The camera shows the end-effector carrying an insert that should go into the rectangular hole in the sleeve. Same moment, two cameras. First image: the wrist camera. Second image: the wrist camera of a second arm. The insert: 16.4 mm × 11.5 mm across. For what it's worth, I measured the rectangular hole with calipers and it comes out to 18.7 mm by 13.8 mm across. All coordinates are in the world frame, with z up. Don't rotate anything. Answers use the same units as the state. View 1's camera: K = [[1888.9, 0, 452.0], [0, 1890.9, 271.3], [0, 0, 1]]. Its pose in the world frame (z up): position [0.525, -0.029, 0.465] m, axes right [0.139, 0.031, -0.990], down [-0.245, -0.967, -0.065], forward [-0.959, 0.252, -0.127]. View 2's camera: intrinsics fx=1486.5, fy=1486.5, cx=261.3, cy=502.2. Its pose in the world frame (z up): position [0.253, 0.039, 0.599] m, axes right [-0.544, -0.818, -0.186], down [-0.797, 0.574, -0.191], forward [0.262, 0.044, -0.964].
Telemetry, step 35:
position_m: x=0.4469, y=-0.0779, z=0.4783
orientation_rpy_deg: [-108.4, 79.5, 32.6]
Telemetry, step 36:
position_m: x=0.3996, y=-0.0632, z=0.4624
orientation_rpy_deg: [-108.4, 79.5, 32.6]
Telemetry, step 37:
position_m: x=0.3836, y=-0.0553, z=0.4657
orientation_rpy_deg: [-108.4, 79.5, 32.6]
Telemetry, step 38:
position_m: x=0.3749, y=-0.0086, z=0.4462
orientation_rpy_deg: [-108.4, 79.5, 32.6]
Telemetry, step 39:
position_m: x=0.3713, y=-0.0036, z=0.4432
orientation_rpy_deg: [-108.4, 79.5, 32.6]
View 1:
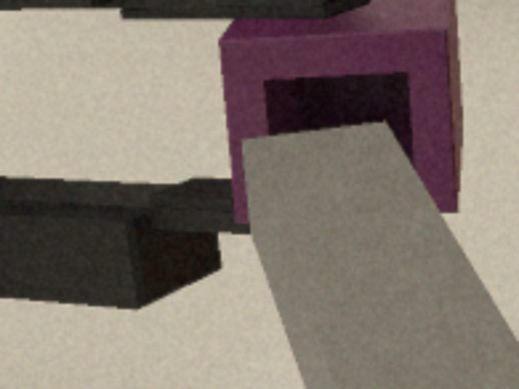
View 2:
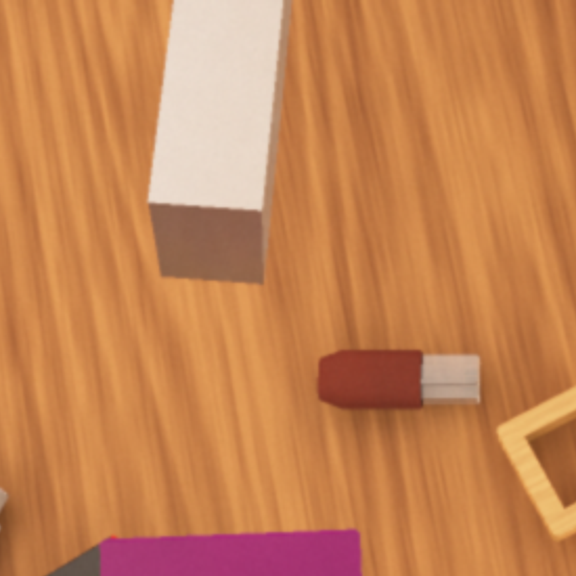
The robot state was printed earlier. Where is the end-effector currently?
x=0.3713, y=-0.0036, z=0.4432

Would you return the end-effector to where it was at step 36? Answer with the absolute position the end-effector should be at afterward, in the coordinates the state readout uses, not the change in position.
x=0.3996, y=-0.0632, z=0.4624

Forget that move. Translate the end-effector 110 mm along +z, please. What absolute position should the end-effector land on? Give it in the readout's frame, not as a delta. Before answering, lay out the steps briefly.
Now at x=0.3713, y=-0.0036, z=0.4432
Move by x=0.0000, y=0.0000, z=0.1100
x: 0.3713 + 0.0000 = 0.3713
y: -0.0036 + 0.0000 = -0.0036
z: 0.4432 + 0.1100 = 0.5532
So: x=0.3713, y=-0.0036, z=0.5532
